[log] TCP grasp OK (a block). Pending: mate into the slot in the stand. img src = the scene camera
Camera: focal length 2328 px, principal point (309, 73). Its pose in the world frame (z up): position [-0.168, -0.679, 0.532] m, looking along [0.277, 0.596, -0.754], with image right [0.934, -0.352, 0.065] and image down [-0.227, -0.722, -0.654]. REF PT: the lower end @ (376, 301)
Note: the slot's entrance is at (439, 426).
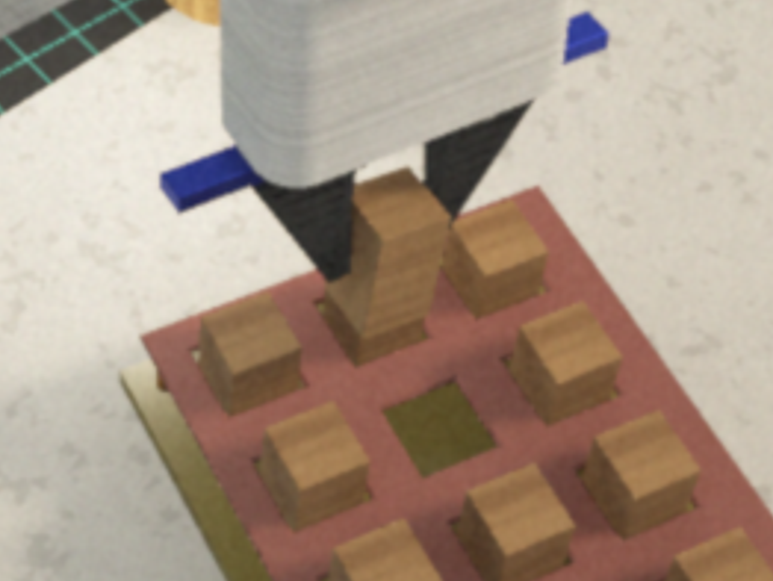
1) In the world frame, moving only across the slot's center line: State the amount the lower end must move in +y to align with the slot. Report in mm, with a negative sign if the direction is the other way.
-23.6
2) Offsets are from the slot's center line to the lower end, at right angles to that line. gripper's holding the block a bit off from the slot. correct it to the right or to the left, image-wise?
to the right
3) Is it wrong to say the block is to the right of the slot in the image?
Yes
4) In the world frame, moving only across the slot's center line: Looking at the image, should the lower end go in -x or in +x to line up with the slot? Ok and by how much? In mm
+x, 10.8 mm
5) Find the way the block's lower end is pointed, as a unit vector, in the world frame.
[-0.09, -0.09, -0.99]
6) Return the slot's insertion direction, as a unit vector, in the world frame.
[0.00, 0.00, -1.00]
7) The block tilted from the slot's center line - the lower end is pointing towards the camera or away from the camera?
Towards
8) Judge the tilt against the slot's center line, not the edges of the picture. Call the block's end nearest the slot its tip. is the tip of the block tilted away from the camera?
no
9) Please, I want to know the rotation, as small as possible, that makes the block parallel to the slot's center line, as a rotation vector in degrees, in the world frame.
[5, -5, 0]
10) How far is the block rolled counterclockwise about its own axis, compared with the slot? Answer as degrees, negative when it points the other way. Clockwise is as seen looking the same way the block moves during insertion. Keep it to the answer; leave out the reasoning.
2
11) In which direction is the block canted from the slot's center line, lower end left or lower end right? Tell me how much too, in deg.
Left, 2 deg
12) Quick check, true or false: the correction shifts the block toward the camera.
True
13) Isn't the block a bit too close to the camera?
No
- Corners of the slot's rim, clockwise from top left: (380, 408), (456, 378), (499, 445), (422, 477)
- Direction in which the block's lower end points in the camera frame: [-0.11, 0.74, 0.67]
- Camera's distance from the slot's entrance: 60.4 cm
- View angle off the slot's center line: 33 deg
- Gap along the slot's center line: 28.3 mm
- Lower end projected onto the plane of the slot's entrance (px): (366, 364)
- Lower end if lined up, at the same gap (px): (451, 364)
